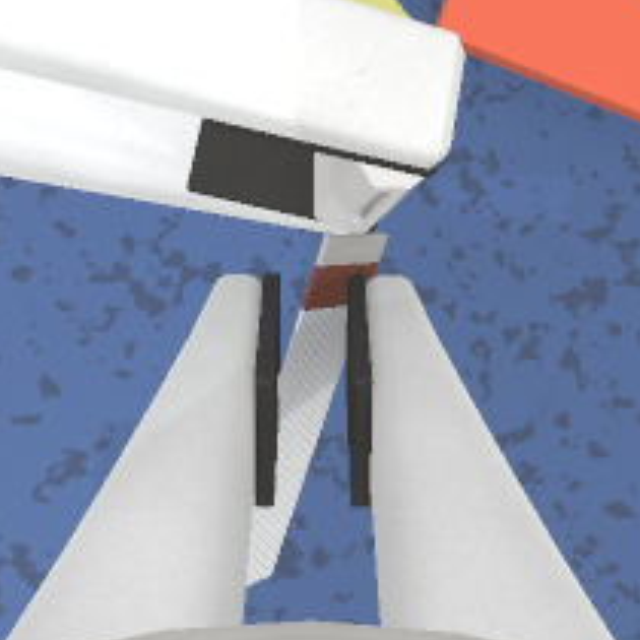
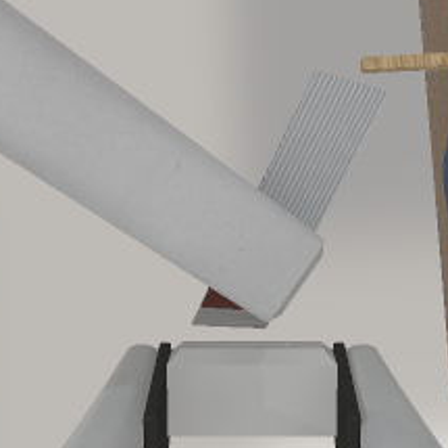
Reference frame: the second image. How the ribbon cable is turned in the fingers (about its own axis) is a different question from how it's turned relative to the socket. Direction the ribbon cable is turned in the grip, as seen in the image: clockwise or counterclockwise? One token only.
counterclockwise
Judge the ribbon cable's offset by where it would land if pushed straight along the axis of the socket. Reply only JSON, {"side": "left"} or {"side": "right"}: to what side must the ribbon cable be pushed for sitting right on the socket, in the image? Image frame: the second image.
{"side": "right"}
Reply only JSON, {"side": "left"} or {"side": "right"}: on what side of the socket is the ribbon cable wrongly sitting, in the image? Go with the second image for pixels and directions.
{"side": "left"}
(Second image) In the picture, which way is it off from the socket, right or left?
left
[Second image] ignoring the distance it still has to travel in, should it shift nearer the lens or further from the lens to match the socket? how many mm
further from the lens, 2 mm
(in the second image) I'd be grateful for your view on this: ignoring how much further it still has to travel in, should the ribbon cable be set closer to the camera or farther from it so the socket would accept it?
farther
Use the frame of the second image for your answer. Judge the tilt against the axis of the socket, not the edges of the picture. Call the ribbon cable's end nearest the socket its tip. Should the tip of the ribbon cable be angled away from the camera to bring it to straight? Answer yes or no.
no
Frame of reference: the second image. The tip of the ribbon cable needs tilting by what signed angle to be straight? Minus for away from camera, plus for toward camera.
+16°
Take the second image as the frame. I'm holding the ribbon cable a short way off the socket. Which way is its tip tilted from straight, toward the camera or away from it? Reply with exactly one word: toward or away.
away
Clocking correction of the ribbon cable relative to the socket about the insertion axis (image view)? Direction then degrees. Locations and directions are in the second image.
CW 36 deg
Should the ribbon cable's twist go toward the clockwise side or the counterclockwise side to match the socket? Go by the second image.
clockwise
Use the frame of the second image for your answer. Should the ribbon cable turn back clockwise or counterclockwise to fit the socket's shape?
clockwise
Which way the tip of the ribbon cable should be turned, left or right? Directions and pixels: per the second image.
It should be turned to the right.
